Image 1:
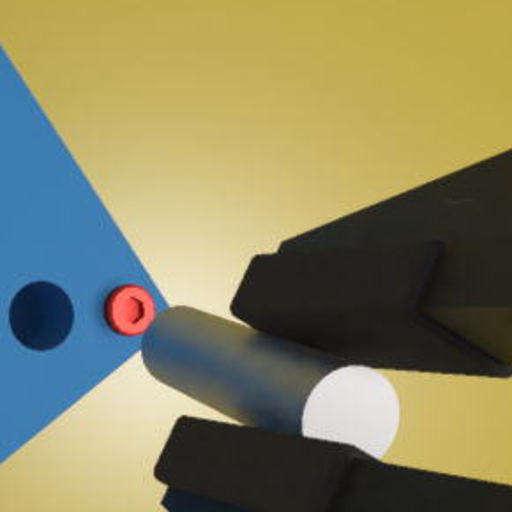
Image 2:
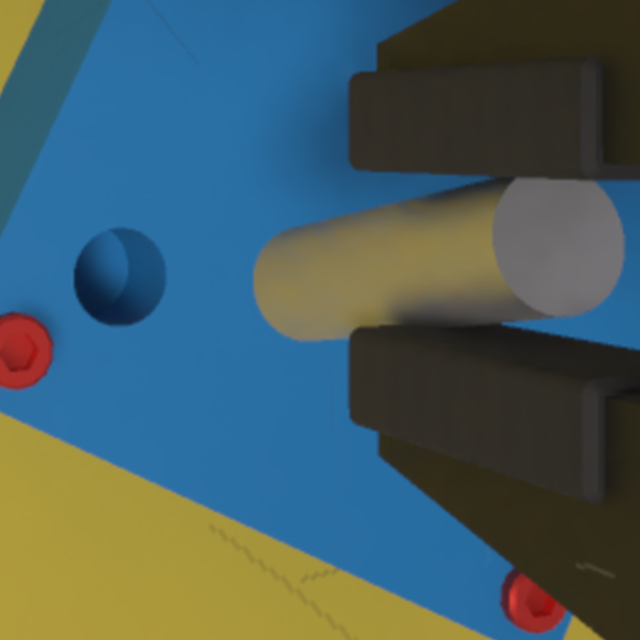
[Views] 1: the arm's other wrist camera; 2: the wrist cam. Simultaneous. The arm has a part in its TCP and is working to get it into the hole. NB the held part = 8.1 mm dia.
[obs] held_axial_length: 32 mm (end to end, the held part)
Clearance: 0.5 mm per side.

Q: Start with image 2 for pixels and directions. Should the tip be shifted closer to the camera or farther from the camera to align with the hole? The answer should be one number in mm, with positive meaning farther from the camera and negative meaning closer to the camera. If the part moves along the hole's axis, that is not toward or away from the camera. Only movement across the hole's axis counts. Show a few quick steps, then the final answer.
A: Image 2: tip at (306, 283), hole at (120, 277)
Image 1: tip at (178, 345), hole at (41, 315)
Let g be the gap along the axis, d the offset away from image 2's camera, and s the offset downward in image 2
s ≈ -2.6 mm
In image 2 it looks 12.8 mm out along the axis: 0.34 g + 0.94 d + 0.02 s = 12.8
In image 1 it looks 13.6 mm out along the axis: 0.37 g - 0.73 d + 0.58 s = 13.6
Solving: g = 39.6 mm, d = -0.6 mm
Final answer: 0.6

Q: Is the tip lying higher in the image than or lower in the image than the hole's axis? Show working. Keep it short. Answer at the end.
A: Tip at (306, 283), hole at (120, 277)
Gap along the axis ≈ 39.6 mm
Pushed straight in, it lands at (119, 248)
Its miss has a component of 28.1 px up in the image
Scale that way ≈ 10.92 px/mm
Offset = 28.1 / 10.92 = 2.6 mm
Final answer: Higher

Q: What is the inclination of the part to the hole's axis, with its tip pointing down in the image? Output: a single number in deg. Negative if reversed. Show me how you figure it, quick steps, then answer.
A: Tip at (306, 283)
30 mm back along its center line: (542, 243)
If it were straight, that would be at (547, 328)
The difference has a component of 82.6 px up in the image
At about 18.56 px/mm, that's 82.6 / 18.56 = 4.5 mm
Its rear end leans asin(4.5 / 30) = 9° that way, so its tip points down in the image
Final answer: 9

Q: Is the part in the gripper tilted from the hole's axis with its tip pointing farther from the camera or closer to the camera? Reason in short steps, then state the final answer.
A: If it were straight, the part would be seen about 26° from end-on
It's seen about 25° from end-on
Its rear end leans 26 - 25 = 1° closer to the camera, so its tip points farther from the camera
Final answer: Farther
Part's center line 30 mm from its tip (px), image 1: (339, 414)
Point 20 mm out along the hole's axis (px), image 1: (106, 318)
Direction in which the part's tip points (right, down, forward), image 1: [-0.27, -0.12, 0.96]
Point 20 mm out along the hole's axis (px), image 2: (202, 296)
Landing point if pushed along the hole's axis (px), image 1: (33, 334)
